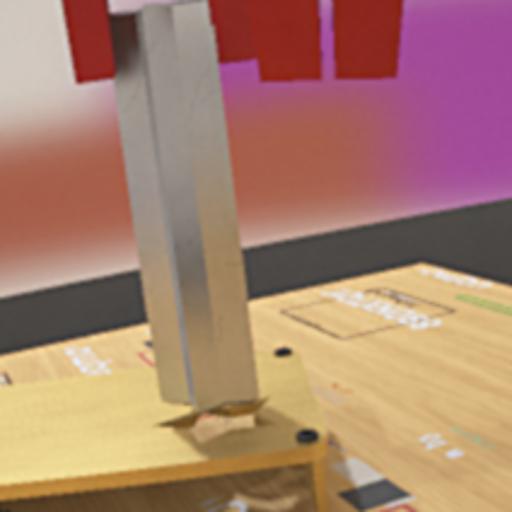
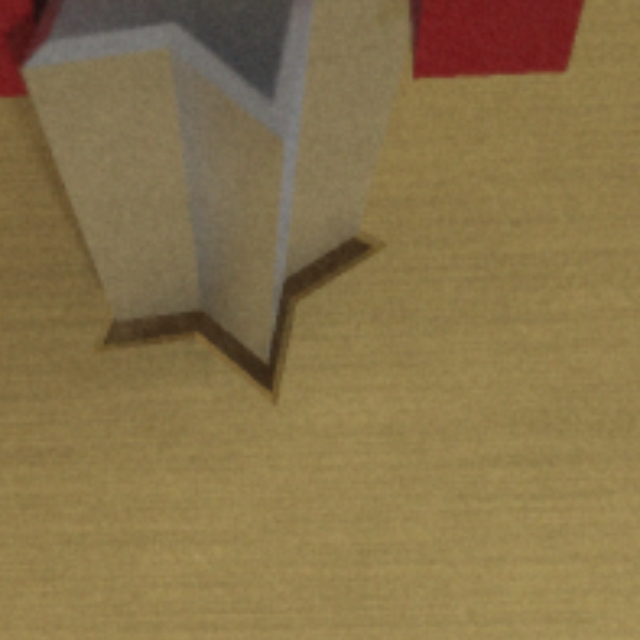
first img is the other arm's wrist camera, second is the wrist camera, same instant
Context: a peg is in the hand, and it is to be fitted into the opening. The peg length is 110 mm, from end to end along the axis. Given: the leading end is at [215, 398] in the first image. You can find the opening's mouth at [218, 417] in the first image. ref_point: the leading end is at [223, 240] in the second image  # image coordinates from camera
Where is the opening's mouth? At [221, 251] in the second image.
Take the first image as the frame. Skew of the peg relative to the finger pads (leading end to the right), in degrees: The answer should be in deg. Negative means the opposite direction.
-0.1
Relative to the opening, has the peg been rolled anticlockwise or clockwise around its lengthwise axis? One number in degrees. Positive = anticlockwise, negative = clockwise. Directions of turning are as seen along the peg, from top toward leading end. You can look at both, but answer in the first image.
0.0
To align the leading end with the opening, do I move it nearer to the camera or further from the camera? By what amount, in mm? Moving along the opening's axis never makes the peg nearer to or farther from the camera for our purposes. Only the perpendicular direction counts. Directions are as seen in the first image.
further, 0.1 mm
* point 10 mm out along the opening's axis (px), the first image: [214, 384]
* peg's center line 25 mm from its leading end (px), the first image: [203, 313]
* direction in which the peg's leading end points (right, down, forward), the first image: [0.12, 0.96, 0.26]
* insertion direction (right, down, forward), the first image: [0.12, 0.96, 0.26]
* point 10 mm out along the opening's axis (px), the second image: [220, 234]
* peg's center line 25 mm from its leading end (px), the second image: [220, 194]
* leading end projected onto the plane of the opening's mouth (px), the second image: [223, 250]
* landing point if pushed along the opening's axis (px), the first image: [218, 417]
